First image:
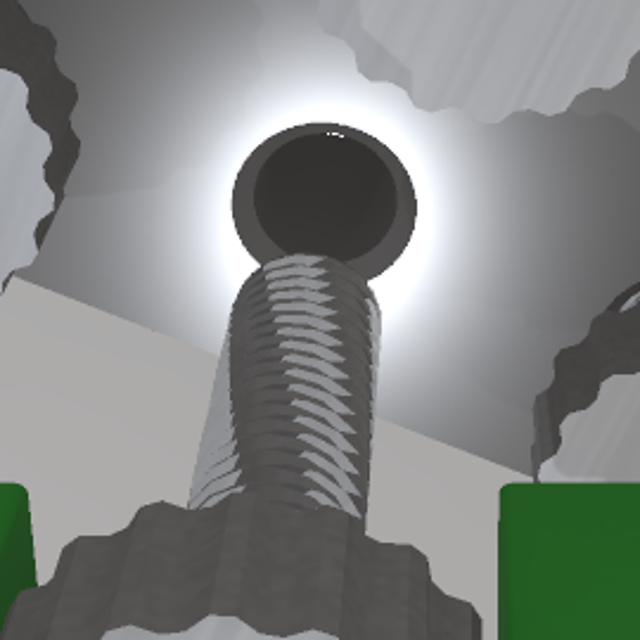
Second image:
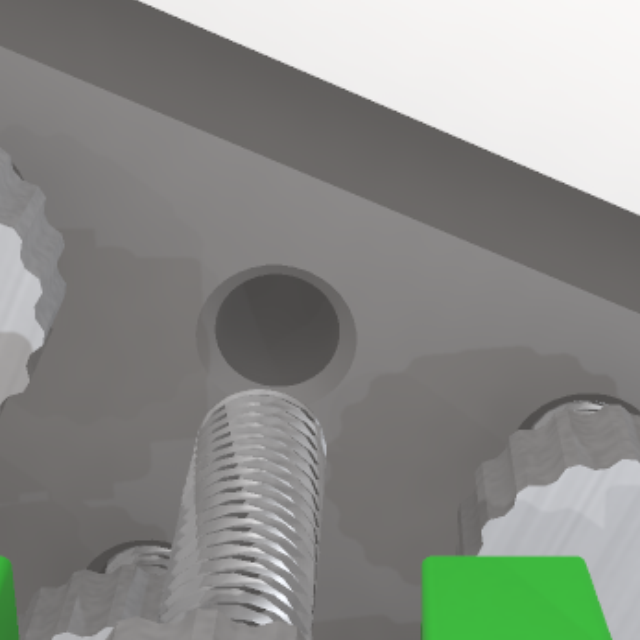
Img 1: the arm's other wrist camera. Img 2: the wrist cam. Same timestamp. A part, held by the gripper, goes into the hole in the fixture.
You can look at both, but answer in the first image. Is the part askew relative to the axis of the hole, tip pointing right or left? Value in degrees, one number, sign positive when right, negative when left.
-0.2
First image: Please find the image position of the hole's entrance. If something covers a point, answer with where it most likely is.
[324, 208]
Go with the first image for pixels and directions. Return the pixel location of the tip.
[306, 316]
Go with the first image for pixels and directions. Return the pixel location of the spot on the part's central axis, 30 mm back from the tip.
[263, 605]
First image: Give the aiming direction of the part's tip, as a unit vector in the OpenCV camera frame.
[0.01, -0.36, 0.93]
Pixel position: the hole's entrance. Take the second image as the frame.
[276, 338]
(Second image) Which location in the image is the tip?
[261, 442]
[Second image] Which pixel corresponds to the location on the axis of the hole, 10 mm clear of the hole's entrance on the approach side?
[268, 393]
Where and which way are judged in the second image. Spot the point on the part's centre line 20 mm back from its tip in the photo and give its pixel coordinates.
[238, 598]
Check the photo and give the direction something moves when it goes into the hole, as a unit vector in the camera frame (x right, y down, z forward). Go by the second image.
[0.01, -0.36, 0.93]
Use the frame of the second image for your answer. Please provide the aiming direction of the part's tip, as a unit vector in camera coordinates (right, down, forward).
[0.01, -0.36, 0.93]
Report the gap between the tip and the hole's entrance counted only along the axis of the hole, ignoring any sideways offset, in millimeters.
17.2 mm
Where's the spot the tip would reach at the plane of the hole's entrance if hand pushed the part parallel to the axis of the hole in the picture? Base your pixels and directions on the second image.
[276, 341]
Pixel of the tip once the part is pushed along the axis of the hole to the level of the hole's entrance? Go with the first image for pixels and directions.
[324, 204]
